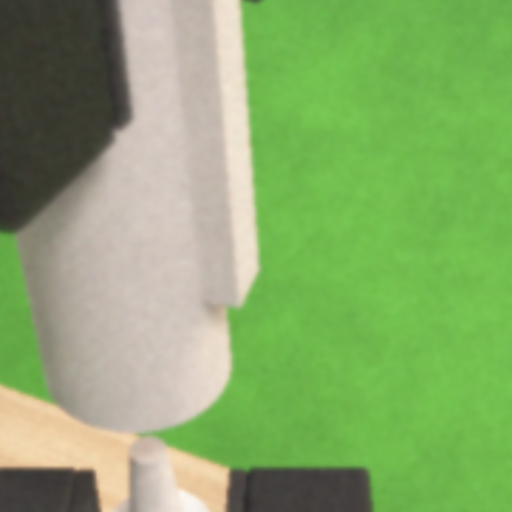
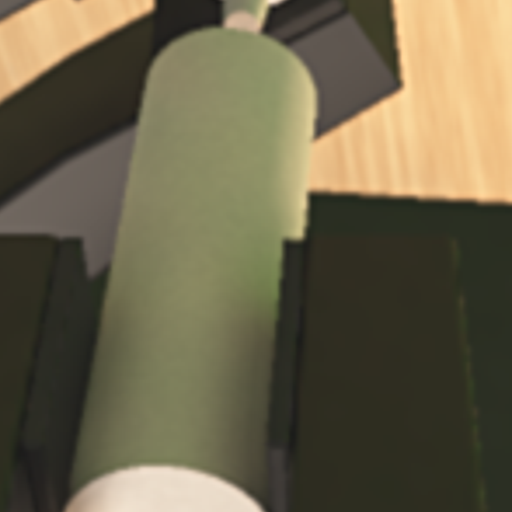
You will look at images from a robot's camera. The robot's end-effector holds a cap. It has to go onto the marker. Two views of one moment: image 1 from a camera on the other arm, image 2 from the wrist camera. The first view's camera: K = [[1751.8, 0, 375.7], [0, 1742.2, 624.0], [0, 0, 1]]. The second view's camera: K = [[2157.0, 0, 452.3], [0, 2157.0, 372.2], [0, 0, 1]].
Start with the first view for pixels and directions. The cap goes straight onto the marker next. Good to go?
Yes. It's lined up and straight, so slide it straight on.
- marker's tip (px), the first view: (147, 449)
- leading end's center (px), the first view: (138, 370)
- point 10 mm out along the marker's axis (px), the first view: (132, 349)
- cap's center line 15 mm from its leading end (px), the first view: (112, 196)
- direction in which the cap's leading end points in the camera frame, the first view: [0.00, 0.62, 0.79]
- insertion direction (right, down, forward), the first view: [0.00, 0.61, 0.79]
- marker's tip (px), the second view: (242, 26)
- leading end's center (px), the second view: (231, 95)
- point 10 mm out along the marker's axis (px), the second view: (231, 103)
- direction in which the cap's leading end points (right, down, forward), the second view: [0.01, -0.70, 0.72]
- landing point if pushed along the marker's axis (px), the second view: (240, 31)
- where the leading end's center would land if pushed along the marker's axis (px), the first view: (150, 453)
